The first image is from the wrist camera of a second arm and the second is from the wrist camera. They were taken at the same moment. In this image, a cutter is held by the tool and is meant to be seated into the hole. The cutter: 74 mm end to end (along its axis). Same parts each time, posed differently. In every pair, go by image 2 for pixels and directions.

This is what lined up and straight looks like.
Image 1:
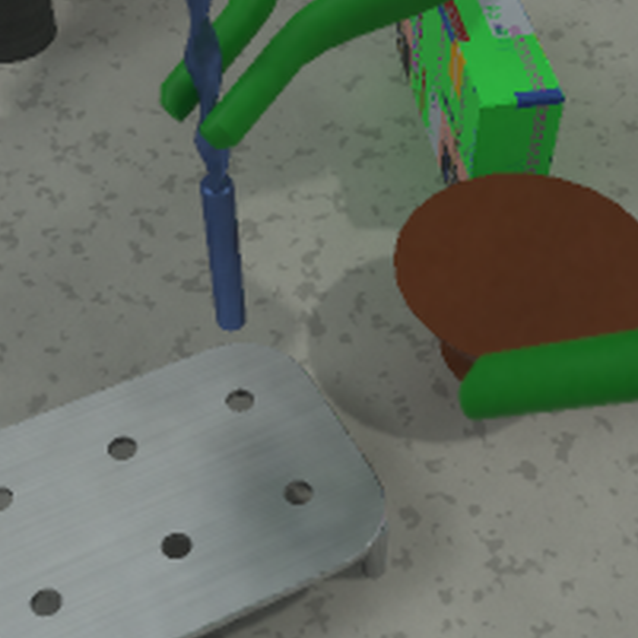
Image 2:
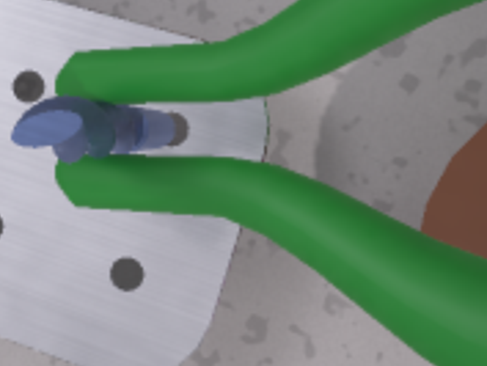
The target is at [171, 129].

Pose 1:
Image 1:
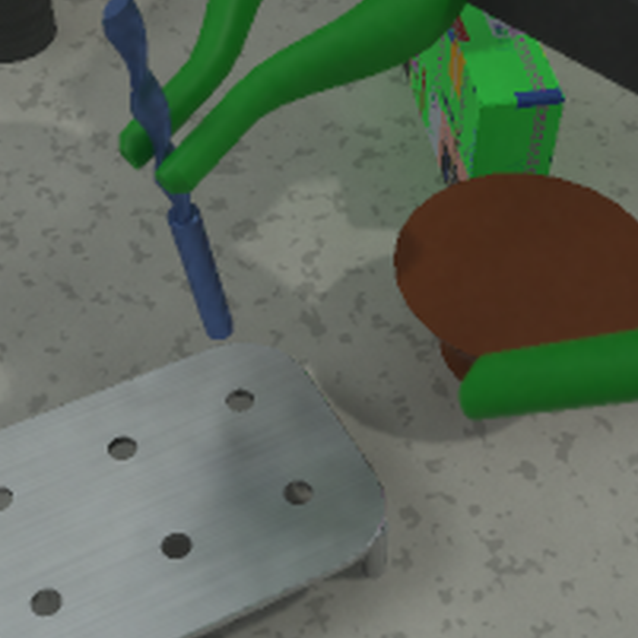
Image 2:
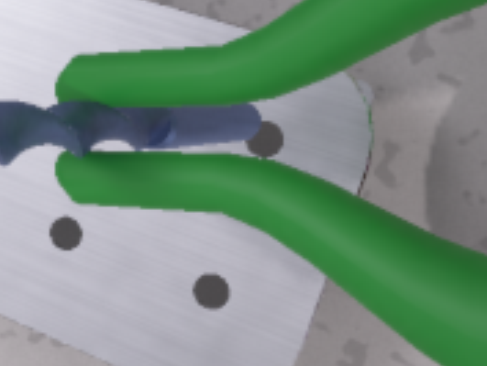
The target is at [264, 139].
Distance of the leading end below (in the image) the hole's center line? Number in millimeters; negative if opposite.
-3.0
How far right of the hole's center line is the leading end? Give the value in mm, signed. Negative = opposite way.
-0.6

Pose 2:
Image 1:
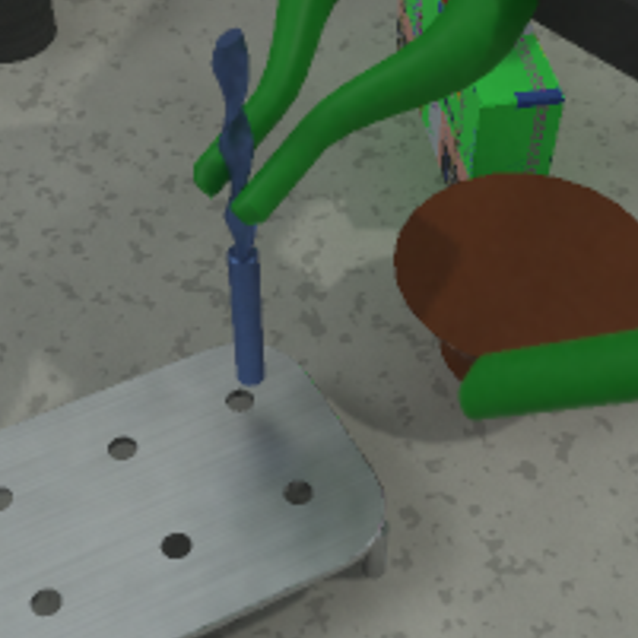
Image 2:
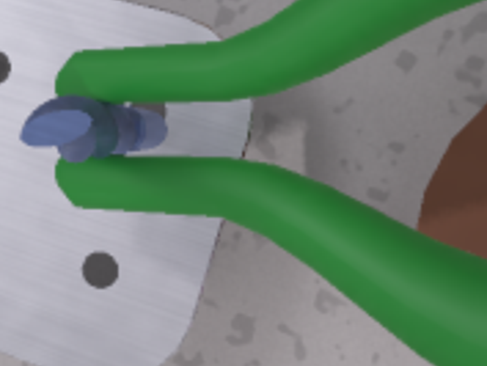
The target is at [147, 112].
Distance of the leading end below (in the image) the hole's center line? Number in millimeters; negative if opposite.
2.8
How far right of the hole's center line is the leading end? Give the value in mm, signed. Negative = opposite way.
1.2

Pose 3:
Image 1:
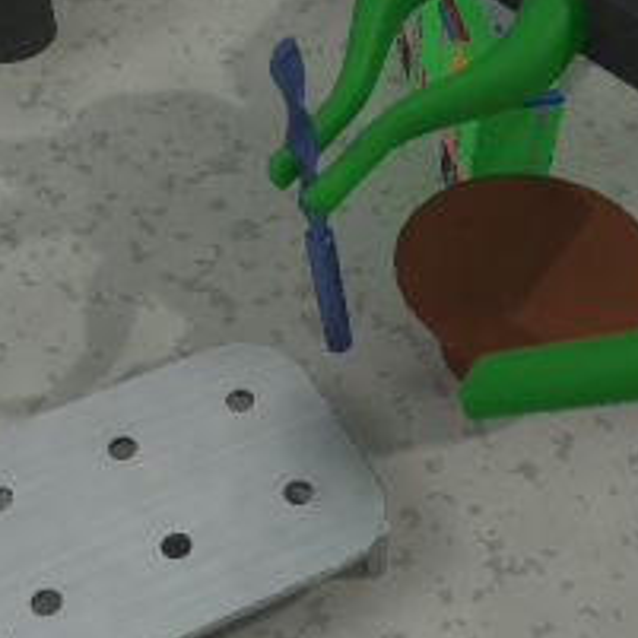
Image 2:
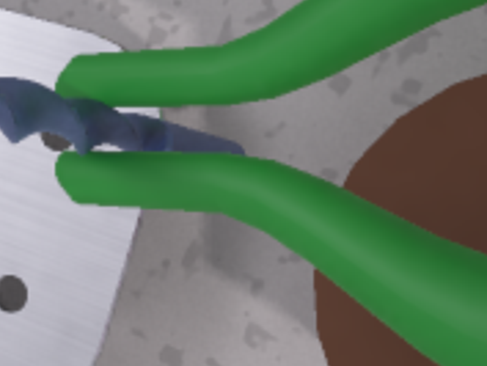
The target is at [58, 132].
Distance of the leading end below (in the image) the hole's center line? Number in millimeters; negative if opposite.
4.4
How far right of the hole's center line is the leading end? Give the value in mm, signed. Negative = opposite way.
25.6
